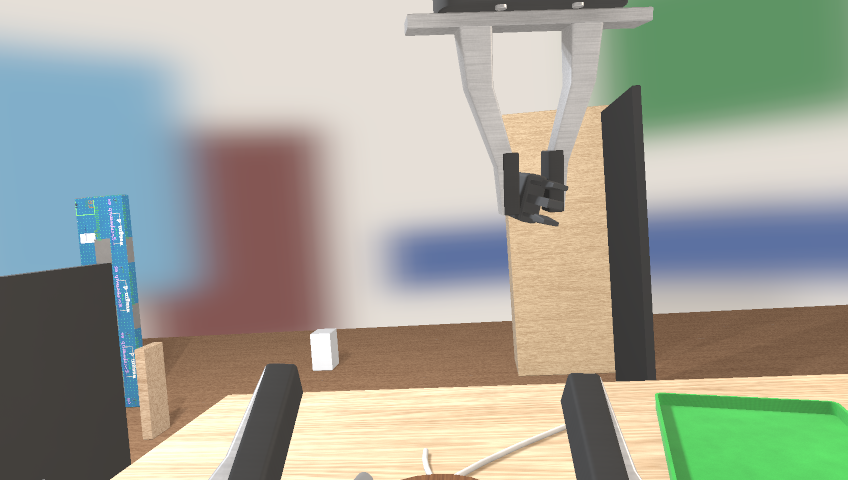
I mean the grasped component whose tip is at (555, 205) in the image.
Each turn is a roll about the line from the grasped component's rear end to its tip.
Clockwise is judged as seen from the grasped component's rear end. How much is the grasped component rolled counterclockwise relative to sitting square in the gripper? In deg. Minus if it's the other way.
16
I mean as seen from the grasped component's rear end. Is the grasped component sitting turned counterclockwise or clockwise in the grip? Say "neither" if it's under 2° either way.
Counterclockwise
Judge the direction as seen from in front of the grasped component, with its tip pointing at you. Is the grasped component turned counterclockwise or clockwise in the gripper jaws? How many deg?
Clockwise, 16°
